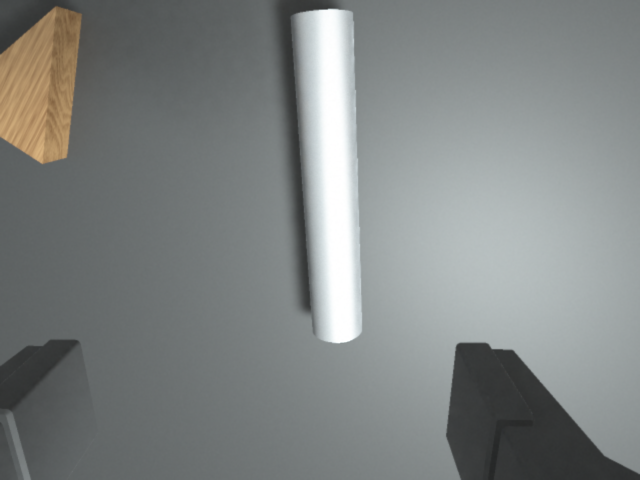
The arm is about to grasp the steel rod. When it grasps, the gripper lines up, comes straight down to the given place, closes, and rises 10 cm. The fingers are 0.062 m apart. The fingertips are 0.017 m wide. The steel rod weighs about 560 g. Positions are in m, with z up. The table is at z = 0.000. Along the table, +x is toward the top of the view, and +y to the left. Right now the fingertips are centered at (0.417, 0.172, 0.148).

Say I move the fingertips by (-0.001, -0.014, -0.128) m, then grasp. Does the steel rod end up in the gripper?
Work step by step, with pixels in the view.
Open fingertips: (266, 207) and (405, 207)
Their height above the table: 0.020 m
Way in: clear.
The fingers overlap it by 0.006 m from their tips.
They meet a corner or a slope.
That's too steep for friction to hold.
Answer: No.

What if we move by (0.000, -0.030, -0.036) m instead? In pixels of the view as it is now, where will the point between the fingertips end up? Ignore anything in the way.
(406, 297)

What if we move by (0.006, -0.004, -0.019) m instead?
(298, 308)
